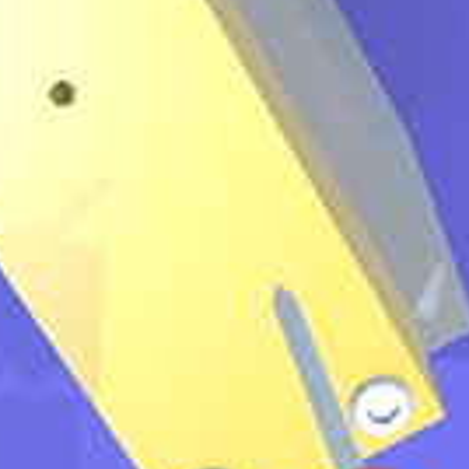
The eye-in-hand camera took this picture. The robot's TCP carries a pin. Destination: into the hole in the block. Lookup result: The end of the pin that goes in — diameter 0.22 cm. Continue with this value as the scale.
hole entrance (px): (62, 94)
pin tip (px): (277, 285)
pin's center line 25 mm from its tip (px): (335, 431)
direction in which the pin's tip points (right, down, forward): [-0.10, -0.64, 0.76]

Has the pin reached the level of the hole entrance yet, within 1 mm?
no
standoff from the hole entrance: 44 mm
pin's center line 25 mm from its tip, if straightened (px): (307, 423)
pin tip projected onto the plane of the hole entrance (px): (237, 99)

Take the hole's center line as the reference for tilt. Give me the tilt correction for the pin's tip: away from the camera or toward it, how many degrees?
Away from the camera, 3°

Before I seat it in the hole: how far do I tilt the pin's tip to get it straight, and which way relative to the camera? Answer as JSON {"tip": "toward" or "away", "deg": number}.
{"tip": "away", "deg": 3}

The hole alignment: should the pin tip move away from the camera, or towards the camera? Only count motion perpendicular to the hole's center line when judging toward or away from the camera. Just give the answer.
towards
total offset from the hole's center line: 18 mm
